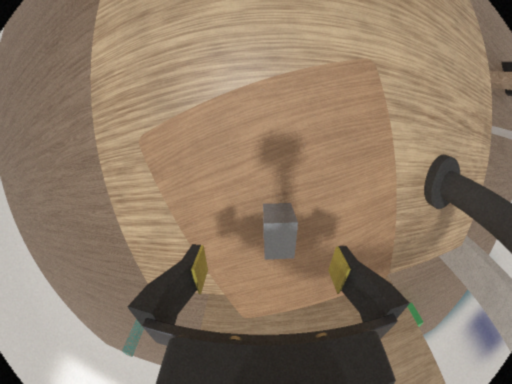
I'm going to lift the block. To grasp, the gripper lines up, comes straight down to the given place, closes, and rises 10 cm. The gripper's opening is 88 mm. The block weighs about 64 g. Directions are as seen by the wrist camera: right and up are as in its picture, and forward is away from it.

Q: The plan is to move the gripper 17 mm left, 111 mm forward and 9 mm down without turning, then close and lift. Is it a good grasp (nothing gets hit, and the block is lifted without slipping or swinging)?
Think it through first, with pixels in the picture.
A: Open fingertips: (215, 234) and (284, 236)
Their height above the table: 8 mm
Way in: a finger hits the block at (288, 258).
Answer: No
